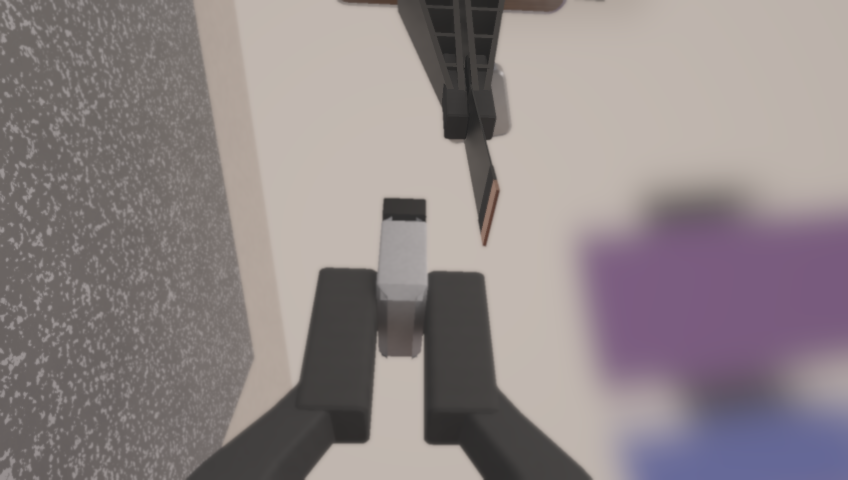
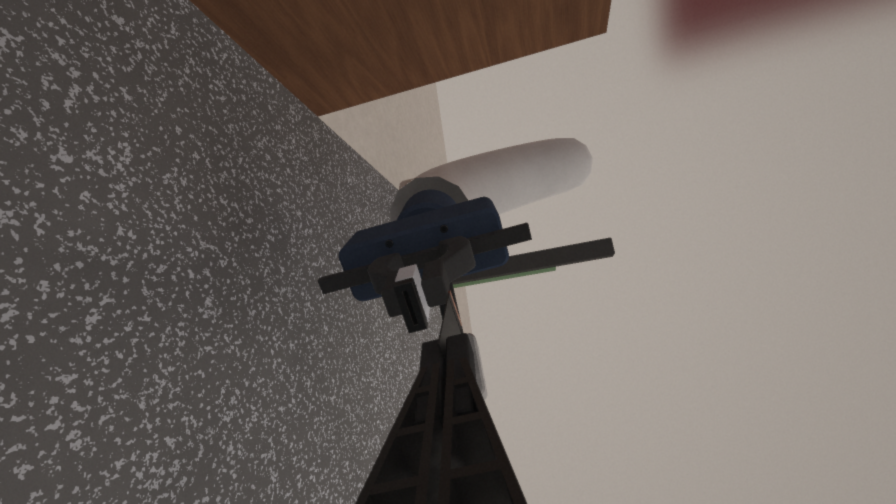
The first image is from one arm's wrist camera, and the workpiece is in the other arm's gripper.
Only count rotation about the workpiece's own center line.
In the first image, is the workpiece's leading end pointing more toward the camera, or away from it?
Toward
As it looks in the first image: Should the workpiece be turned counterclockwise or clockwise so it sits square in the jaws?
Counterclockwise
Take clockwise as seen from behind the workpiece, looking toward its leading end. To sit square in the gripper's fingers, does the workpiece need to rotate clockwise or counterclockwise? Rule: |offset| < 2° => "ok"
Clockwise
